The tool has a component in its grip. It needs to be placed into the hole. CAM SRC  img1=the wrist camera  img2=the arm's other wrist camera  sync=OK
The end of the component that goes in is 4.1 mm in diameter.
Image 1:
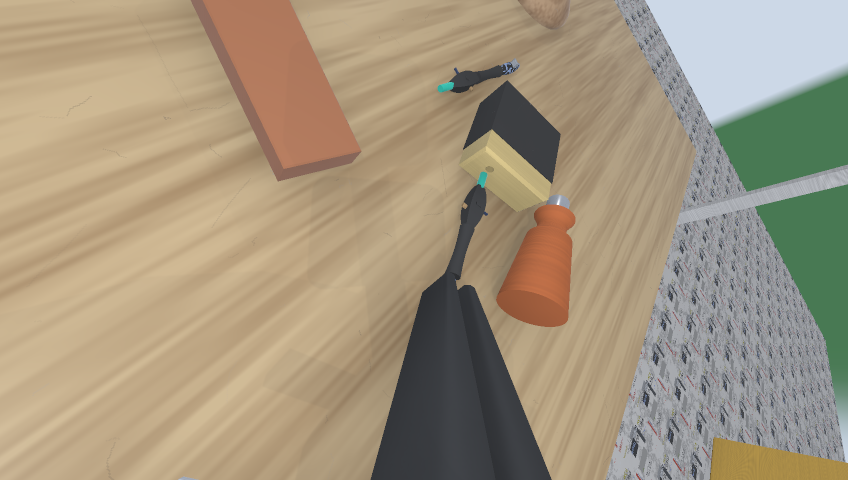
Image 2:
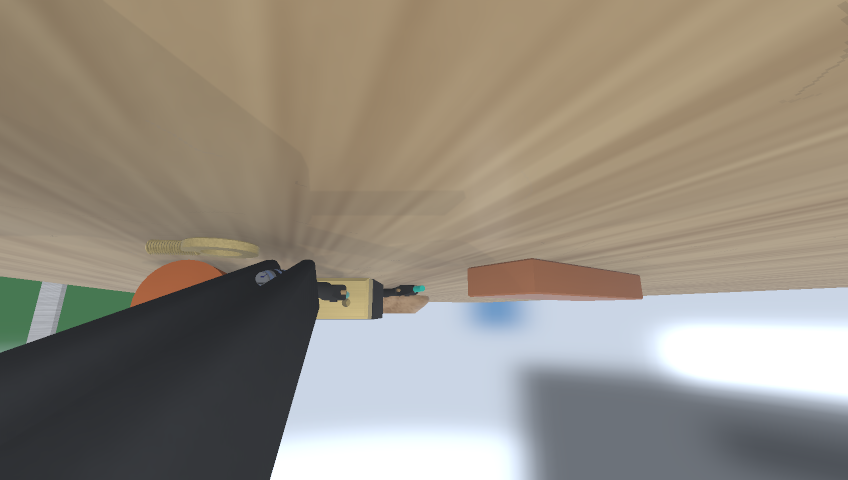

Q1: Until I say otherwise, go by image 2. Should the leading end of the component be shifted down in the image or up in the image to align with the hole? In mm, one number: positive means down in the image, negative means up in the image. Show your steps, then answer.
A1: Tip at (345, 294), hole at (346, 302)
Gap along the axis ≈ 1.4 mm
Pushed straight in, it lands at (346, 295)
Its miss has a component of 7.6 px up in the image
Scale that way ≈ 1.88 px/mm
Offset = 7.6 / 1.88 = 4.0 mm
Answer: 4.0
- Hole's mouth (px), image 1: (489, 169)
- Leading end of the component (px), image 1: (483, 174)
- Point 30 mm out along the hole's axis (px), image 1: (476, 213)
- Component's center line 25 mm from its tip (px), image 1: (472, 210)
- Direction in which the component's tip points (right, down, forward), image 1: [0.32, -0.82, 0.47]
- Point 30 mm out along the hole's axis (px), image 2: (329, 300)
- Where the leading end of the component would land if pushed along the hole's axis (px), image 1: (484, 172)
